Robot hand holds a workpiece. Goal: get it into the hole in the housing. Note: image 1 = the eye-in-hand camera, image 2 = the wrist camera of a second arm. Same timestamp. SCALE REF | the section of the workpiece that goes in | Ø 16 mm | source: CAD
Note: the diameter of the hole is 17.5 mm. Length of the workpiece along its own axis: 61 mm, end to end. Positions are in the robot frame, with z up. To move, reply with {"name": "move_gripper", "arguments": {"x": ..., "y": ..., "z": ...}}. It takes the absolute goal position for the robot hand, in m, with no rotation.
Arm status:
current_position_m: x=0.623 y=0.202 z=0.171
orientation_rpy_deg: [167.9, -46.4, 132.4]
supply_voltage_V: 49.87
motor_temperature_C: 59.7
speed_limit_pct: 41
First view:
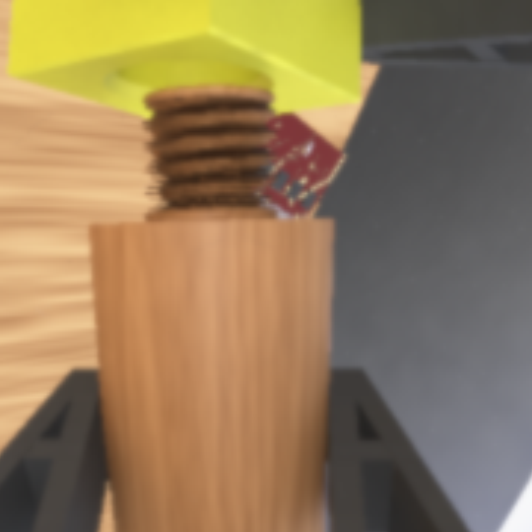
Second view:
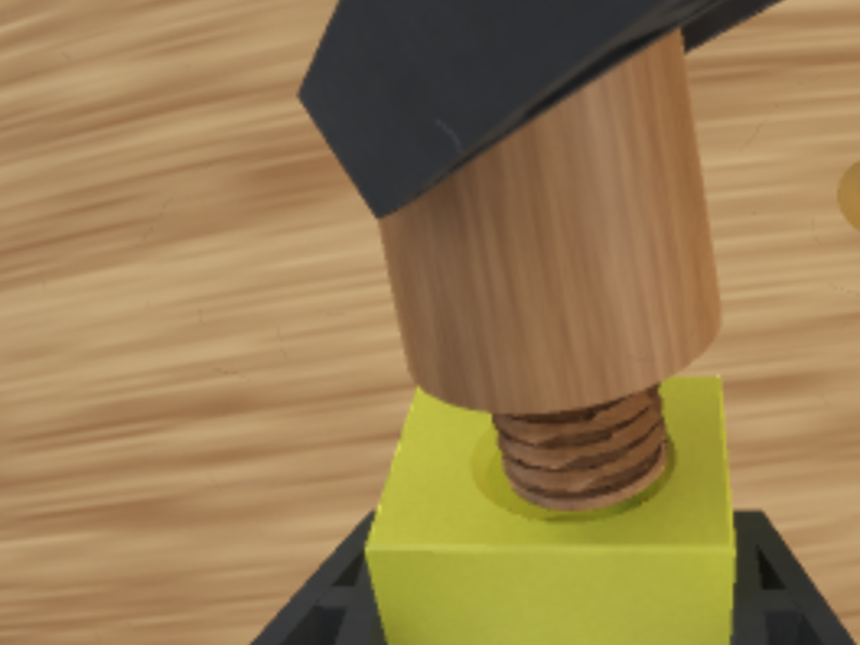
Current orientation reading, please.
[167.9, -46.4, 132.4]
